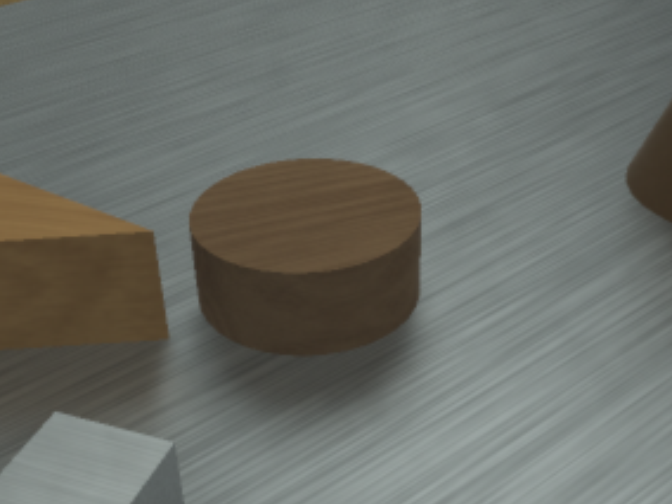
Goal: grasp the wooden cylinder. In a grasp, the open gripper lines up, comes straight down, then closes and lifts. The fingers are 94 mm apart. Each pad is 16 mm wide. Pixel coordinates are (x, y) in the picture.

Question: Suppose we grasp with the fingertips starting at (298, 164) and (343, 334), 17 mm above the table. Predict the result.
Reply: It's held firmly, and lifts cleanly.
